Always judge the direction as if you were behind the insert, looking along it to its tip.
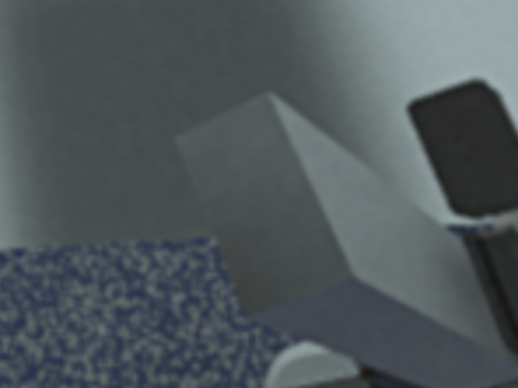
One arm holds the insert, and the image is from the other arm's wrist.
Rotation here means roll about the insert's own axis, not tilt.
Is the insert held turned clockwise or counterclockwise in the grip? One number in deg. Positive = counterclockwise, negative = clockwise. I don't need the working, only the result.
-7
